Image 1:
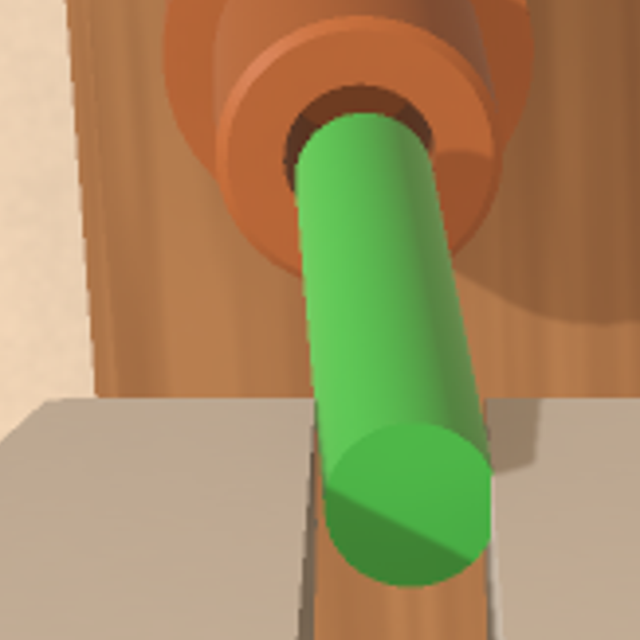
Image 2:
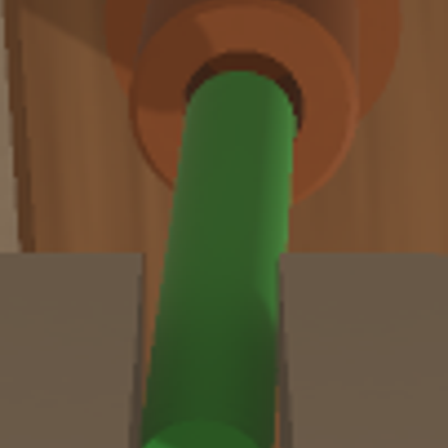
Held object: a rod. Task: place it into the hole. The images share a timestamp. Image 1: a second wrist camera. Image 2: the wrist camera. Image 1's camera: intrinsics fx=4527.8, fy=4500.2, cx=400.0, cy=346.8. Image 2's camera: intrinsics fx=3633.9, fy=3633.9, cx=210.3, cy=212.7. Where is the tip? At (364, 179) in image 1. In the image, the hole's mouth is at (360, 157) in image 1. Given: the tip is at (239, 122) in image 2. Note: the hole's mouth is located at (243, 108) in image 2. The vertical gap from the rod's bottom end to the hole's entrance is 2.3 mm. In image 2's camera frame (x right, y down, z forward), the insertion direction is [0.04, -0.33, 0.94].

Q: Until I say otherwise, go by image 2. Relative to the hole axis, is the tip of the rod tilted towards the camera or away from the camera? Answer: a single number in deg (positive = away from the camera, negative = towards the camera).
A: -3

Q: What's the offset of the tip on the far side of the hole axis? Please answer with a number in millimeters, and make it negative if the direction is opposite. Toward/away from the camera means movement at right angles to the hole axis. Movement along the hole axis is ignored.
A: -0.1

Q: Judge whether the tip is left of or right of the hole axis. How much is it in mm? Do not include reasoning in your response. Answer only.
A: left, 0.1 mm

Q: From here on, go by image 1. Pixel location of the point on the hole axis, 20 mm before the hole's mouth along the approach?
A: (381, 340)

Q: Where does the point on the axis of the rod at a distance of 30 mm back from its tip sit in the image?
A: (401, 437)

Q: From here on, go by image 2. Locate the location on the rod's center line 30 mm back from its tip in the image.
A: (209, 408)

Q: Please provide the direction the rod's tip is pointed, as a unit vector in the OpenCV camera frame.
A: [0.04, -0.37, 0.93]

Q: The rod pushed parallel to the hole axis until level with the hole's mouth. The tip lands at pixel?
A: (241, 106)

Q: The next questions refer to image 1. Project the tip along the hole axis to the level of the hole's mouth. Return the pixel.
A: (361, 160)
